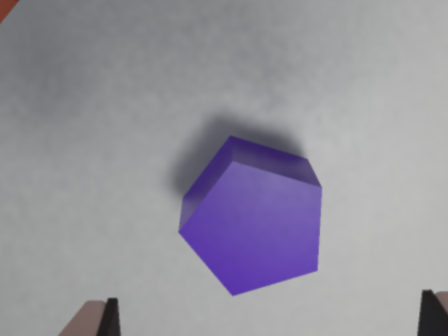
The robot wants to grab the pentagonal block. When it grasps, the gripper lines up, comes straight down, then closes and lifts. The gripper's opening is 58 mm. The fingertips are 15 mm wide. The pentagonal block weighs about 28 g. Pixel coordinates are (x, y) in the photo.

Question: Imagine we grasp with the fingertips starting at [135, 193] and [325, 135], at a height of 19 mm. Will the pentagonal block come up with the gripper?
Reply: No
